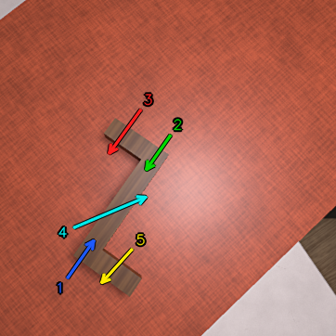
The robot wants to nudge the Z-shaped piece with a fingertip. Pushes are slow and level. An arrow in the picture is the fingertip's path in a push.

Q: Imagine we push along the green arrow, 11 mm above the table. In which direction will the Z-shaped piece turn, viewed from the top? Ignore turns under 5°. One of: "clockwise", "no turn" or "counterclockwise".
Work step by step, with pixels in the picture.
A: The push goes from (170, 135) to (146, 169).
In the picture, it goes mostly down.
The center of mass is at (122, 204).
The push's line passes through the center of mass.
Pushing down, through the center of mass, slides it with almost no turn.
Answer: no turn
